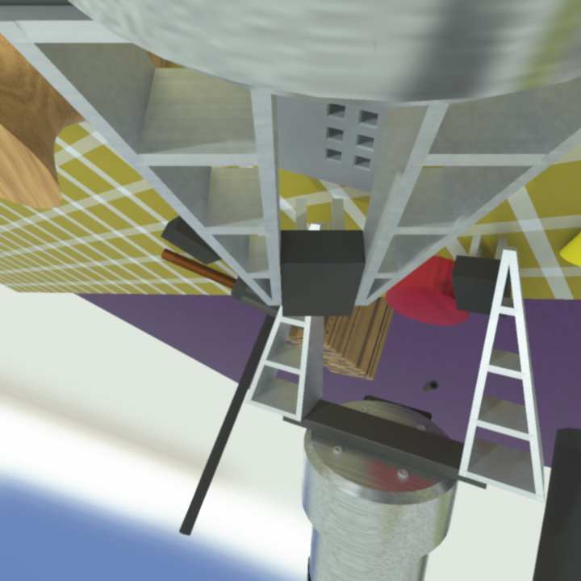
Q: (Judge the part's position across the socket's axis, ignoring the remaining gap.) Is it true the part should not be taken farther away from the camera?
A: Yes

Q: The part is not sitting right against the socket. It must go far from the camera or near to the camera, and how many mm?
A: Near to the camera, by 1 mm.

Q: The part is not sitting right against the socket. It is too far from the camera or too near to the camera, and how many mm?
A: Too far from the camera, by 1 mm.

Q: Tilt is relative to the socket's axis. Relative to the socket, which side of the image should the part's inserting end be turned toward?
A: Right

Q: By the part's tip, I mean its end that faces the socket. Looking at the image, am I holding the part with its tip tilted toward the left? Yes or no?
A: Yes

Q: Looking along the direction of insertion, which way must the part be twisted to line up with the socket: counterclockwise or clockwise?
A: counterclockwise

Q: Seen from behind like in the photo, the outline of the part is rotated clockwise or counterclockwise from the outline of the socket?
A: clockwise

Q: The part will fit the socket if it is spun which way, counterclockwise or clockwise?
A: counterclockwise

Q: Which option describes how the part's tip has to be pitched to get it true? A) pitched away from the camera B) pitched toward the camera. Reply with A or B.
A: B

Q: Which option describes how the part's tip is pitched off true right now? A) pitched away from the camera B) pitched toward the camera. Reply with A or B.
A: A
